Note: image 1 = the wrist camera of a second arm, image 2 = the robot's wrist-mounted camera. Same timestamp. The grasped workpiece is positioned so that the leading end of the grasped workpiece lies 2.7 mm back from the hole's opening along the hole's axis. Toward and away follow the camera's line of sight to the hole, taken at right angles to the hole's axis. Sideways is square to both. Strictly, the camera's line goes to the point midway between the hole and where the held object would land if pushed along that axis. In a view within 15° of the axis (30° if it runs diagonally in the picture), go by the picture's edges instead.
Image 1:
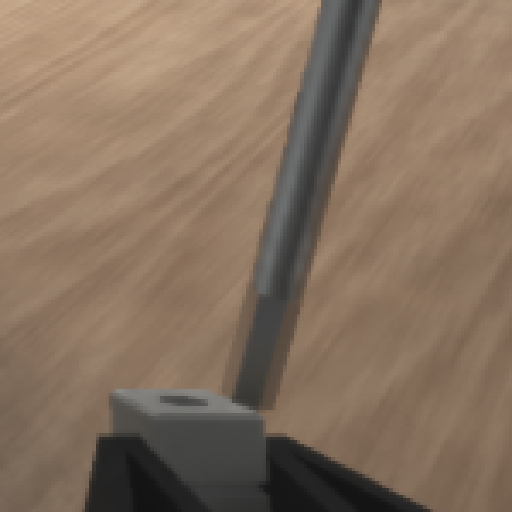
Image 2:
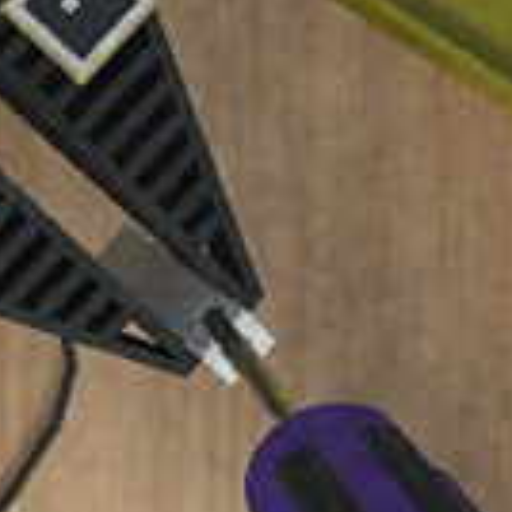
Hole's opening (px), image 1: (183,401)
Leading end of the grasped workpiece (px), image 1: (246,401)
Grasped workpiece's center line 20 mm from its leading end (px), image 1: (304,180)
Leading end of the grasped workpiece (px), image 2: (213,317)
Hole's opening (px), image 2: (239,349)
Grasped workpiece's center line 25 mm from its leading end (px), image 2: (270,397)
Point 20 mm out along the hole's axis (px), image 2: (322,414)
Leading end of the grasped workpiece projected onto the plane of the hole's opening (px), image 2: (203,309)
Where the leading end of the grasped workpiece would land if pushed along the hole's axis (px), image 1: (248,434)
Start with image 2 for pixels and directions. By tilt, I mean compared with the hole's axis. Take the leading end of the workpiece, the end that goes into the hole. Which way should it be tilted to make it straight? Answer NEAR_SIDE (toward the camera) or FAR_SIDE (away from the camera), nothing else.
NEAR_SIDE
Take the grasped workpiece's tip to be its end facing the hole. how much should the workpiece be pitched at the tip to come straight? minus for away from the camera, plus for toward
+15°
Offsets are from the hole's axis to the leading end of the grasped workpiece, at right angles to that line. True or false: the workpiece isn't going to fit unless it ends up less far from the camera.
False
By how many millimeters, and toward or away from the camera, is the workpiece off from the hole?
11 mm toward the camera.
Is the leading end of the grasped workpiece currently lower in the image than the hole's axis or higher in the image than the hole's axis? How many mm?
1 mm higher
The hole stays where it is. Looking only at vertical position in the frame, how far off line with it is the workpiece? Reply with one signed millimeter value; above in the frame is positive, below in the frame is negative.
+1 mm
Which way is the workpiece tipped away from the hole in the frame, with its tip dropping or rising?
rising
